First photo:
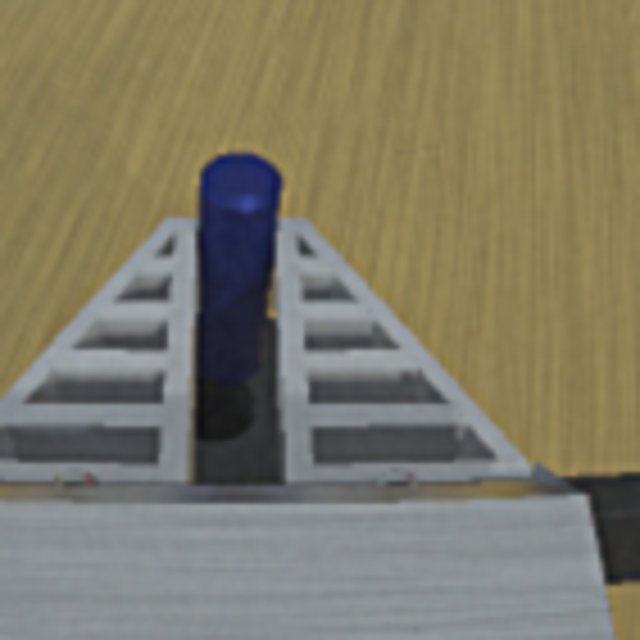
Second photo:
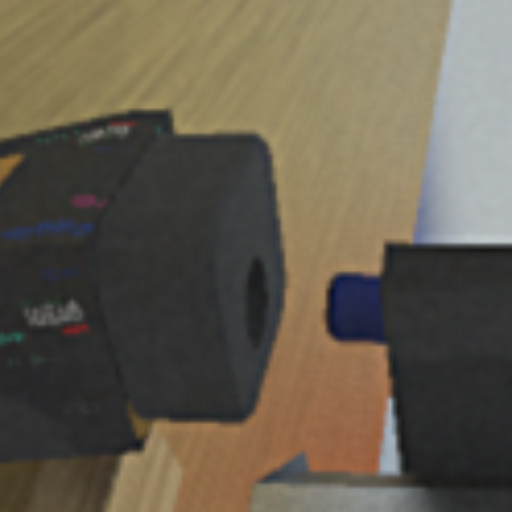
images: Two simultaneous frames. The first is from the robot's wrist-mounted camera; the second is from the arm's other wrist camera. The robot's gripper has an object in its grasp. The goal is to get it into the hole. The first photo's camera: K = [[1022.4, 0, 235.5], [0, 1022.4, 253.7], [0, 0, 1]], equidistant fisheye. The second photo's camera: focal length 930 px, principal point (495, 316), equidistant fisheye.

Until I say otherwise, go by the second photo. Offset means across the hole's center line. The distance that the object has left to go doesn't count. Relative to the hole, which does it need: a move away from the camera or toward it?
toward
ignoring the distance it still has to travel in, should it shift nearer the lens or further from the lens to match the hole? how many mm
nearer the lens, 3.1 mm
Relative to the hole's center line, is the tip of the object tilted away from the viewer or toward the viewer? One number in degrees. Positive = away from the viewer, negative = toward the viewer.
-2
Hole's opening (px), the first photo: (214, 406)
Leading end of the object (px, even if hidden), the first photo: (228, 360)
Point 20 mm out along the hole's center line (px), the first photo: (212, 339)
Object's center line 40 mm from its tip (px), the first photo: (240, 195)
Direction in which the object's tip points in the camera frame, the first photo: [-0.05, 0.66, 0.75]
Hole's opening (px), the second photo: (256, 302)
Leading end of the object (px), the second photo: (329, 306)
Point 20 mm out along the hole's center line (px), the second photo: (376, 304)
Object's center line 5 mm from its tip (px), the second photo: (358, 308)
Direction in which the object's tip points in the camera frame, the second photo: [-1.00, -0.05, -0.04]
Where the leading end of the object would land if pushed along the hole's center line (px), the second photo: (261, 305)
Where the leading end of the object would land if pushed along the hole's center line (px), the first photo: (228, 398)
